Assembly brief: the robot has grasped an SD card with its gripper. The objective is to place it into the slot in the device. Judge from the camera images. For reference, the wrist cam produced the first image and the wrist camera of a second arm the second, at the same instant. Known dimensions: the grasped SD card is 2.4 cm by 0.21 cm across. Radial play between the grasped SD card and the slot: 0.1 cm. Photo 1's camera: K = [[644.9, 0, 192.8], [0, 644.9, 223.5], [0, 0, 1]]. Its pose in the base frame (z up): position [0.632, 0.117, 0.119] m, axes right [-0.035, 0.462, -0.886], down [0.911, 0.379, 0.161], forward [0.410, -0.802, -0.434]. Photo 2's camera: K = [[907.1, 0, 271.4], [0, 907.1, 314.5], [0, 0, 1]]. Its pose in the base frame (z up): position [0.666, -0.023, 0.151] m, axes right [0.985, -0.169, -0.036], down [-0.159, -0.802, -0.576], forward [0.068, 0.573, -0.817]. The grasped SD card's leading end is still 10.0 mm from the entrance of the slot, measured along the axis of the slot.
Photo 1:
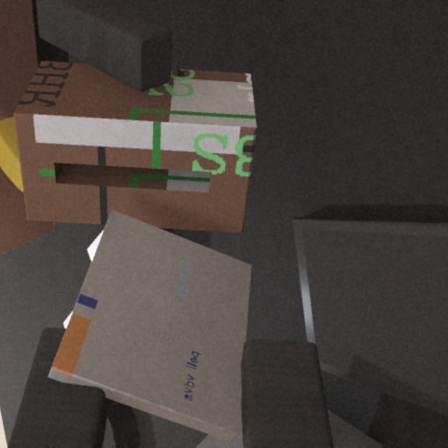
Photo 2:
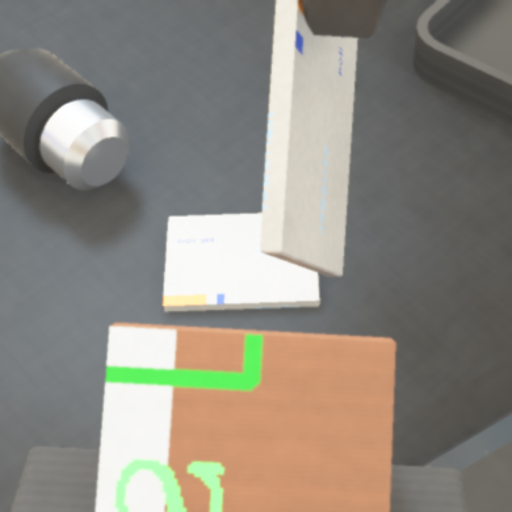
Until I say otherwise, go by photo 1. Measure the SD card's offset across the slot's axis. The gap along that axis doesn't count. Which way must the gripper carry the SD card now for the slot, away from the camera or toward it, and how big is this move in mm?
Toward the camera, 4.4 mm.

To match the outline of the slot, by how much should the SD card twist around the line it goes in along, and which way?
Anticlockwise, 19°.

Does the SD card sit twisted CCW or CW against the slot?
It sits twisted 19° CW.

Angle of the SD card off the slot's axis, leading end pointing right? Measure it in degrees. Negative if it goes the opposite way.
5

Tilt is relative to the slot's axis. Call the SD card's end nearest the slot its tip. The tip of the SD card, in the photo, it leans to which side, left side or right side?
right

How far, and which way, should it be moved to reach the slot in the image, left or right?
9.0 mm left

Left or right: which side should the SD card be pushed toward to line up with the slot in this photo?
left

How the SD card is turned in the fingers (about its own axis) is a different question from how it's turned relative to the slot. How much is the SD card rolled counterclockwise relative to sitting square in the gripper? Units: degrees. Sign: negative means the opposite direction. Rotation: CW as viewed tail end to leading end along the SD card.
-19

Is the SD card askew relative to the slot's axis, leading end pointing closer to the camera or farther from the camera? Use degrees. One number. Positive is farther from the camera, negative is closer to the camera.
-1

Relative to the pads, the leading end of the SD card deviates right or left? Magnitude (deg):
5° right
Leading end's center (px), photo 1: [180, 241]
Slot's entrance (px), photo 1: [132, 177]
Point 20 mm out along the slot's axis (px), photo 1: [118, 253]
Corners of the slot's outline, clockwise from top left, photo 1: [54, 162], [211, 171], [209, 192], [55, 183]
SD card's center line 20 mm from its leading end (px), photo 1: [160, 333]
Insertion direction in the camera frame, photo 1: [0.03, -0.60, 0.80]
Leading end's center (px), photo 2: [305, 266]
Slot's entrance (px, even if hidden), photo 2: [252, 351]
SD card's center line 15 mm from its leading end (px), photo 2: [314, 124]
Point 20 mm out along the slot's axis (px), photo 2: [264, 145]
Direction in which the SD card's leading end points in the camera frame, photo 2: [-0.07, 1.00, -0.03]
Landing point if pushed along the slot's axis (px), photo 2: [300, 360]
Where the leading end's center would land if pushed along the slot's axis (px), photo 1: [183, 205]
